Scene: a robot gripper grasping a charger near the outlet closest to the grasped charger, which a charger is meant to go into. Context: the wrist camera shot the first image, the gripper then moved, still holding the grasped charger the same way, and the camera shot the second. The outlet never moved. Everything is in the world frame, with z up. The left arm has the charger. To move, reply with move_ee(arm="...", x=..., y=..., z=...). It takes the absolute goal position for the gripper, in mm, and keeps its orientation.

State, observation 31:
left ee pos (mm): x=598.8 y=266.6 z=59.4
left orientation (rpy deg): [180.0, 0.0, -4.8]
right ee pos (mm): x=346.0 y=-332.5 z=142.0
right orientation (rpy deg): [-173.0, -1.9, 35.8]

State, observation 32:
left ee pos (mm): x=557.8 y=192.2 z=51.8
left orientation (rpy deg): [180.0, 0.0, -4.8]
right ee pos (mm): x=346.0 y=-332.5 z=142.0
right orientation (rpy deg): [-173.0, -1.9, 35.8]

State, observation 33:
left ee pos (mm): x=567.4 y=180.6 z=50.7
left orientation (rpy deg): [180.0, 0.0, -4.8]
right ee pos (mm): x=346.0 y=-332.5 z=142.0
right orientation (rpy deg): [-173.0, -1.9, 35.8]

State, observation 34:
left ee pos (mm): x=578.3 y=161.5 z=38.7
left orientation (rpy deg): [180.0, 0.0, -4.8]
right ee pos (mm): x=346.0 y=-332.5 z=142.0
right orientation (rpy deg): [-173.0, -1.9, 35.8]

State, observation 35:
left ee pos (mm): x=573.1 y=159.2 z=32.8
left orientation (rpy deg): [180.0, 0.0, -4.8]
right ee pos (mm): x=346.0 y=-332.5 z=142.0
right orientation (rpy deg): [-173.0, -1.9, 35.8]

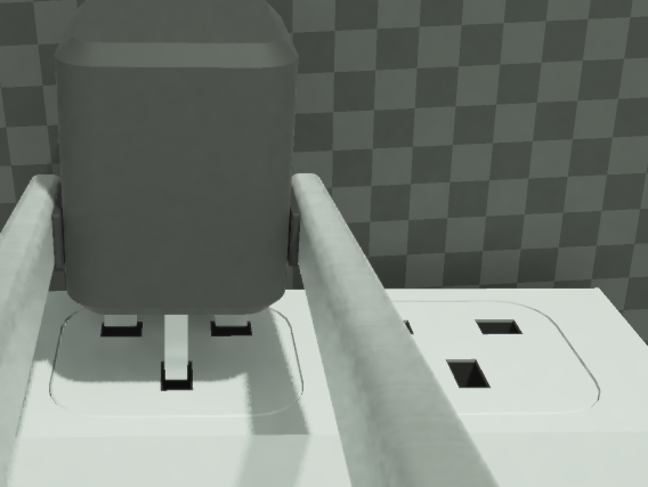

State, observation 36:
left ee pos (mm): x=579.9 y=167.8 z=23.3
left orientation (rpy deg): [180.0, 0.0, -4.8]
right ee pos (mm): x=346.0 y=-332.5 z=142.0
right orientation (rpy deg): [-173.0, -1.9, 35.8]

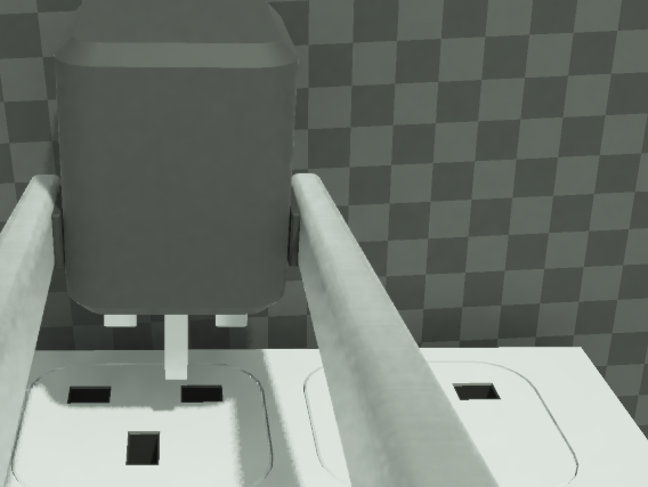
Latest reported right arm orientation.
[-173.0, -1.9, 35.8]
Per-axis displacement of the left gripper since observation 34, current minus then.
x=1.6 y=6.3 z=-15.4
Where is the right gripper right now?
x=346.0 y=-332.5 z=142.0
